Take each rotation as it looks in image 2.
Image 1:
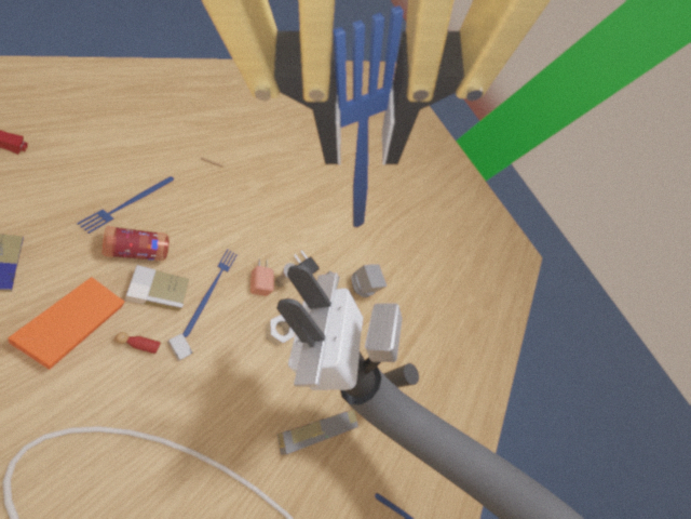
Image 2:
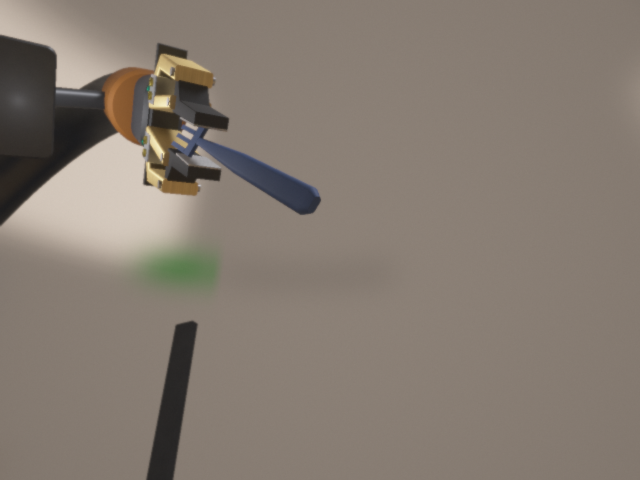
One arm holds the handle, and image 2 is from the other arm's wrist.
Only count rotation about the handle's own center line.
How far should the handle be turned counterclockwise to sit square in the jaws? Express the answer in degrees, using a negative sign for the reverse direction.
24
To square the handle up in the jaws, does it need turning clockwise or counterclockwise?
Counterclockwise
